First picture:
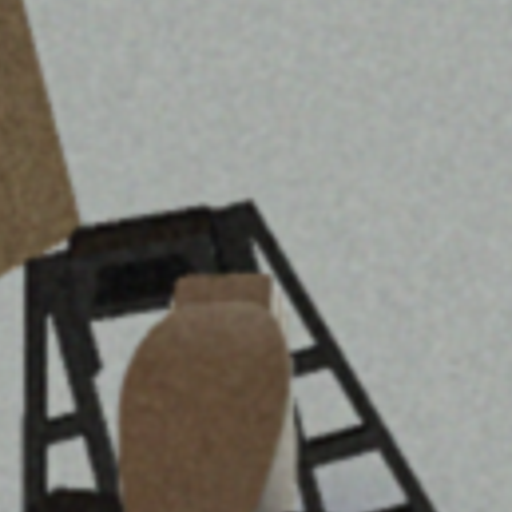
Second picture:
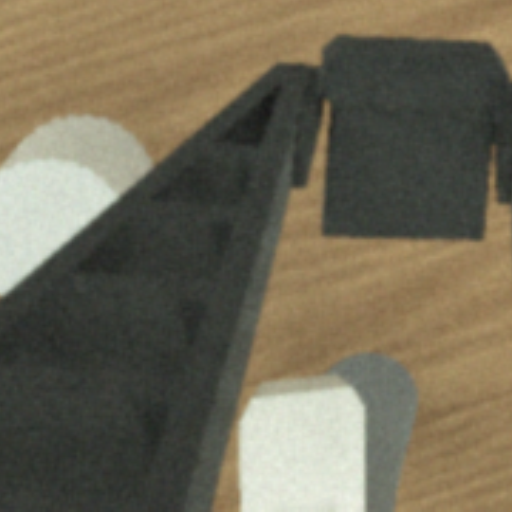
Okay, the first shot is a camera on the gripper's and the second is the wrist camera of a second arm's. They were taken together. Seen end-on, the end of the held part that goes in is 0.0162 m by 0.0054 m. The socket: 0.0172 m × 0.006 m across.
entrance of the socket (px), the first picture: (145, 279)
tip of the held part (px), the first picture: (226, 290)
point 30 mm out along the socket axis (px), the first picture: (140, 320)
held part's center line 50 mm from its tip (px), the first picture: (210, 426)
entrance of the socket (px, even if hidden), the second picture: (402, 222)
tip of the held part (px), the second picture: (300, 385)
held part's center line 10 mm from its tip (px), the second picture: (301, 459)
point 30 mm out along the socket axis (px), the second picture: (385, 434)
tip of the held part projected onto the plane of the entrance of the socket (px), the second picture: (312, 218)
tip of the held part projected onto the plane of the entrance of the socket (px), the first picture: (223, 260)
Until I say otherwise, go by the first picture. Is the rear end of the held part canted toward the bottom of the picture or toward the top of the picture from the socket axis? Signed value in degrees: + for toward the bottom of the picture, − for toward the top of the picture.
6
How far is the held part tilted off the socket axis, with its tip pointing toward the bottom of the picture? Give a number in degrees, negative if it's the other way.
-6
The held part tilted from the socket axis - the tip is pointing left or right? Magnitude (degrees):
right, 3°
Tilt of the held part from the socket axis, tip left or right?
right
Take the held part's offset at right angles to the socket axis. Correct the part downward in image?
Yes
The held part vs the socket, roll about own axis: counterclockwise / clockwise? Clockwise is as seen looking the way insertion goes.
clockwise
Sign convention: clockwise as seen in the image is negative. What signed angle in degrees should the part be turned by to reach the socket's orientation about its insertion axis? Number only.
7
